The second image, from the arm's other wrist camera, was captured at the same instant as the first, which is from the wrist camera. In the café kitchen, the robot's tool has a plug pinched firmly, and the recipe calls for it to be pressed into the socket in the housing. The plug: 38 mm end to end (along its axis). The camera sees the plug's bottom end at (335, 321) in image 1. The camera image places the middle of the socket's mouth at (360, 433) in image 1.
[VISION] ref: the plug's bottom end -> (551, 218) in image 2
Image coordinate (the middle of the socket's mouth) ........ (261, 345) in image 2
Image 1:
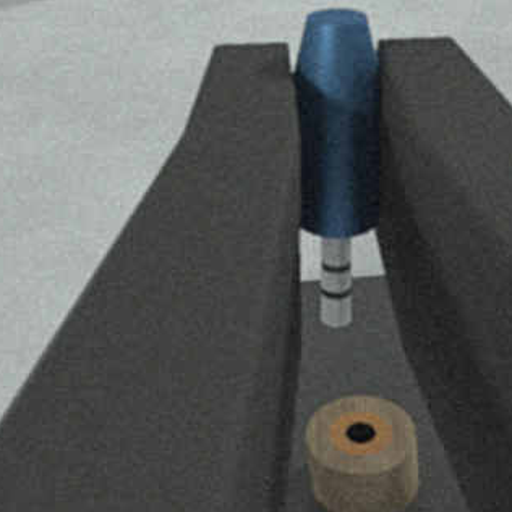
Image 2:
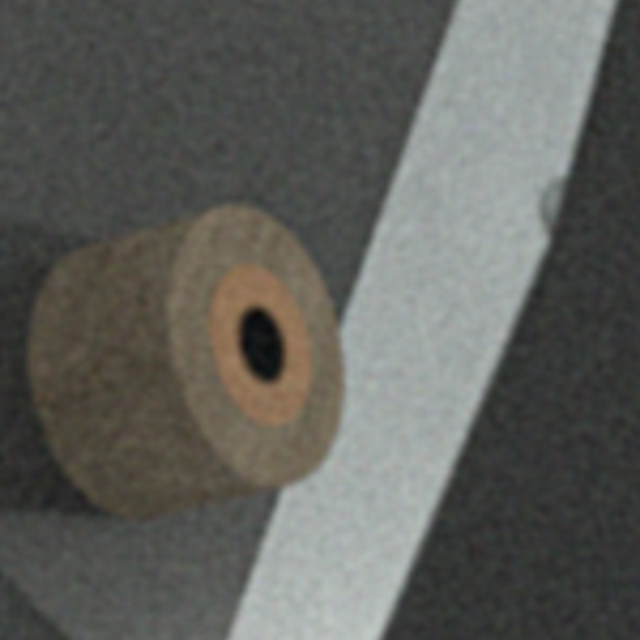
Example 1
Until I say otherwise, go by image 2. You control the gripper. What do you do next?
Swing the plug's back end 2° toward the top of the picture and 5° toward the viewer, pivoting on its leading end. Move the plug 2 mm toward the bottom of the picture. Then guide it straight in.
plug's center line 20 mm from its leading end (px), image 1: (336, 169)
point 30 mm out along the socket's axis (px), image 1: (342, 226)
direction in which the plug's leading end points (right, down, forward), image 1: [0.05, 0.92, 0.38]
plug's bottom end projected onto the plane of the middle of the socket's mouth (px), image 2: (249, 300)
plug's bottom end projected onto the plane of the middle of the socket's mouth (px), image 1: (345, 426)
